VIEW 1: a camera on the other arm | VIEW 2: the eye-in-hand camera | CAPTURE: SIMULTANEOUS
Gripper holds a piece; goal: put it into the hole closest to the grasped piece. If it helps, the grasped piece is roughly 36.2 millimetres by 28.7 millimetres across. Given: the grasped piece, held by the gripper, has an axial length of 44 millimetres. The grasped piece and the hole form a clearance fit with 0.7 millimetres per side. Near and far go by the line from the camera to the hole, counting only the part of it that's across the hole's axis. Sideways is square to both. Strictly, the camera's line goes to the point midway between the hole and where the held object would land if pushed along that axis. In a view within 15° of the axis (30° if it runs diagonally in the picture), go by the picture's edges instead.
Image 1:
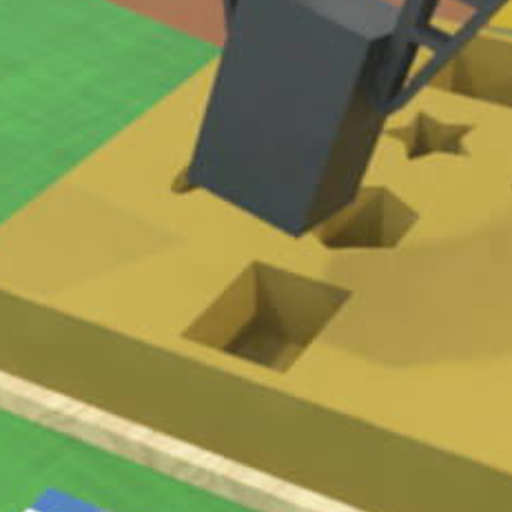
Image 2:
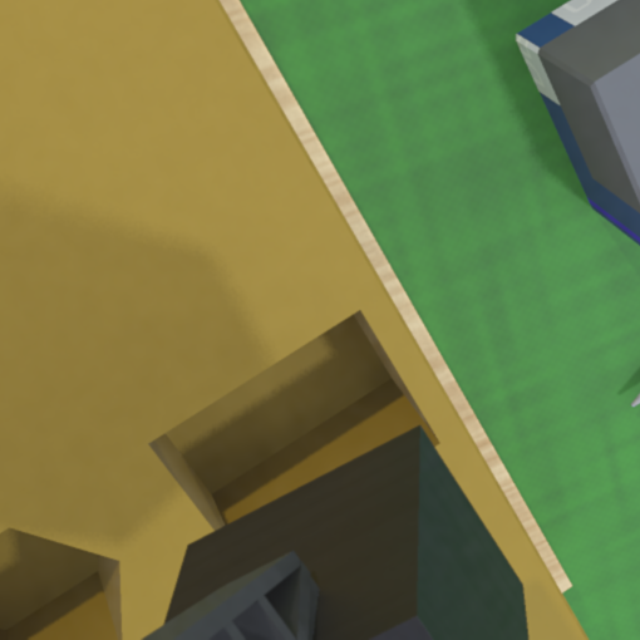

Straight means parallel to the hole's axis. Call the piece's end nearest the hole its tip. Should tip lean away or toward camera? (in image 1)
away

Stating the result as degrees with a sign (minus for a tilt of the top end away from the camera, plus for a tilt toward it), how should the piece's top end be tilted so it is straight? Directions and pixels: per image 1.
+9°

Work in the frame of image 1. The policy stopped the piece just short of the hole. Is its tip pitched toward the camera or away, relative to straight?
Its tip is pitched toward the camera.

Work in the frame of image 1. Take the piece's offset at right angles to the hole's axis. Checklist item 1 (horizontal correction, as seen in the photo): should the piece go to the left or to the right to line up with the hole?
Left

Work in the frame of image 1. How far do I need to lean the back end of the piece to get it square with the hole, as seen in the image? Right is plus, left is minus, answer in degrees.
-19°

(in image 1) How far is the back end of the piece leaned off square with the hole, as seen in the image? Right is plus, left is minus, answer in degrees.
19°

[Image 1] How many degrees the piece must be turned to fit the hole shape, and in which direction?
3° clockwise

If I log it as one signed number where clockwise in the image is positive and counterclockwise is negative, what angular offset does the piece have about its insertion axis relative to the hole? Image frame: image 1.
-3°

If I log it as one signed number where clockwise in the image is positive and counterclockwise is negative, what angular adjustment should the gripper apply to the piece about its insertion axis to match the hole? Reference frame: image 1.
3°
